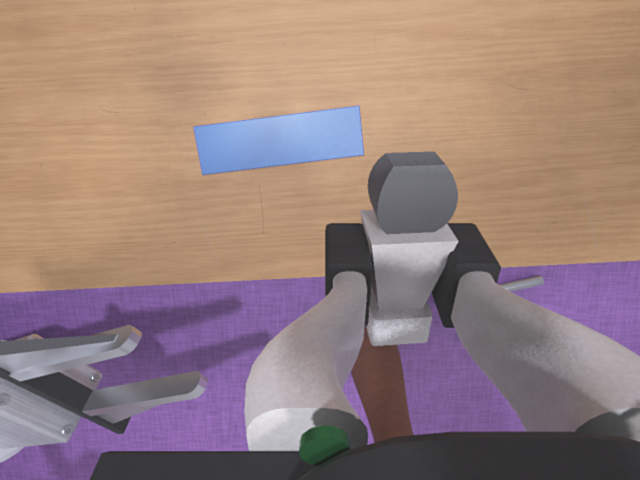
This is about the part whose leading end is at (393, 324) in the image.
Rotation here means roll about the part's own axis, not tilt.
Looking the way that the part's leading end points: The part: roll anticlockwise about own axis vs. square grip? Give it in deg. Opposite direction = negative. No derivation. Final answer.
5

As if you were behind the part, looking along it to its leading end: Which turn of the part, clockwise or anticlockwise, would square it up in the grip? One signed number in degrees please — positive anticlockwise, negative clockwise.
-5

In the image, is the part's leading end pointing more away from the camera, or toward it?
Away
